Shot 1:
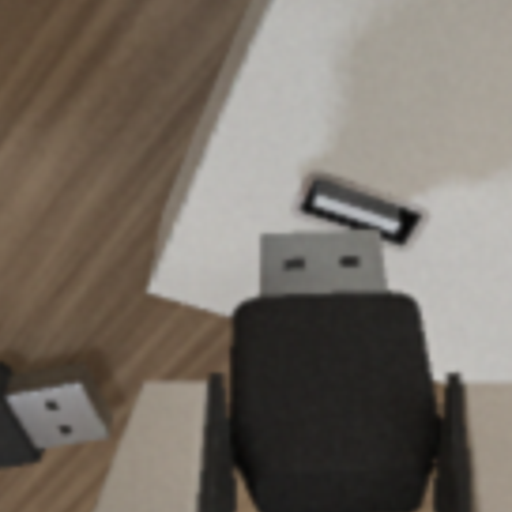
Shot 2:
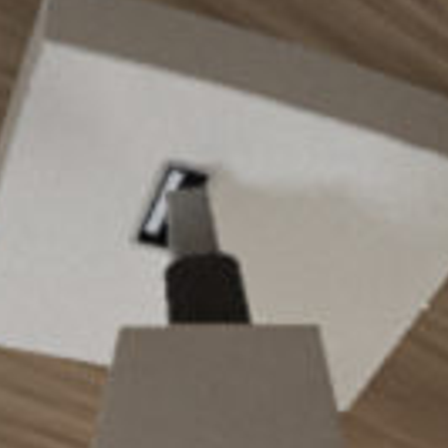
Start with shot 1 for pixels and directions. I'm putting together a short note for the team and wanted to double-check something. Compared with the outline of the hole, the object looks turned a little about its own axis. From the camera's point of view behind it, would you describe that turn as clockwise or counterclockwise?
Counterclockwise
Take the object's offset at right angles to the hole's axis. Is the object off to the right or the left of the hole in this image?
The left
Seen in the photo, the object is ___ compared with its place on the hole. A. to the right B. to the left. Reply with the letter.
B
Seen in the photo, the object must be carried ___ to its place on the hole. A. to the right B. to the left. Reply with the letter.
A
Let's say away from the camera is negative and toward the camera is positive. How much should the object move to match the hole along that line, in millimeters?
-2 mm
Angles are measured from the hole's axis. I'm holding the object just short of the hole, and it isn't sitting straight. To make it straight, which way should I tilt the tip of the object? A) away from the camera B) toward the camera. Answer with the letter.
B
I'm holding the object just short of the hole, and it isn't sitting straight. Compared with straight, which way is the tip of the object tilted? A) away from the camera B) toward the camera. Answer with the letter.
A
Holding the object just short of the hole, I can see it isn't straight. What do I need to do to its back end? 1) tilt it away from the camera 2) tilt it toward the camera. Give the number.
1
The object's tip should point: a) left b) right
b
